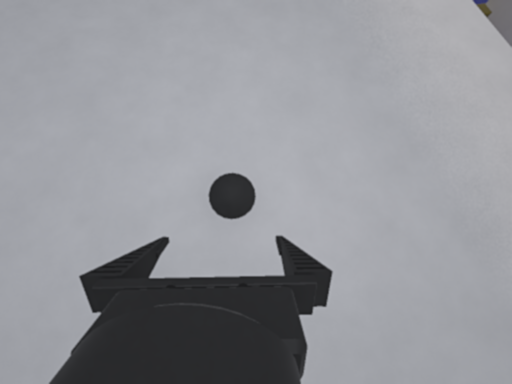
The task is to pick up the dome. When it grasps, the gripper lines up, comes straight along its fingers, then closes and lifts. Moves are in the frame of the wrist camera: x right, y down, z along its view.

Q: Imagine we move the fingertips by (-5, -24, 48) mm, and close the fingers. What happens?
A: It slips out of the fingers as they lift.

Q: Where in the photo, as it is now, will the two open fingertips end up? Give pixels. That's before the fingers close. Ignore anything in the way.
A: (186, 204) and (266, 203)

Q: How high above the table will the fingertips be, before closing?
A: 15 mm
